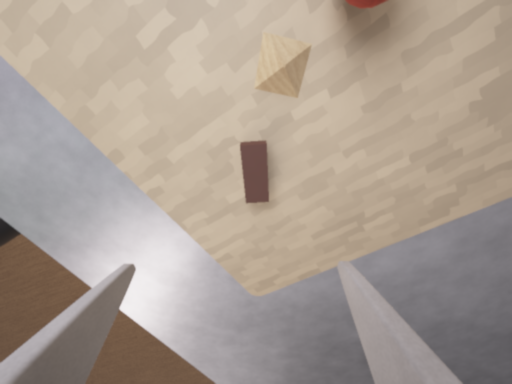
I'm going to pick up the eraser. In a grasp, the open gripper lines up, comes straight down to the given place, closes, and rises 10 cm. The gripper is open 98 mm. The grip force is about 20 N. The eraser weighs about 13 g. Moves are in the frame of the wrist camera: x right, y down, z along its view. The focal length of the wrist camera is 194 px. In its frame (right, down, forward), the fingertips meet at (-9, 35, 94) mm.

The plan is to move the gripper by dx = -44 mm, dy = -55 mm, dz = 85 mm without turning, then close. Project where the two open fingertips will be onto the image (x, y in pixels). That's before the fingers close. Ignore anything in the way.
(145, 171) and (251, 169)

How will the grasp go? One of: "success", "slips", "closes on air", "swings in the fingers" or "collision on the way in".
collision on the way in
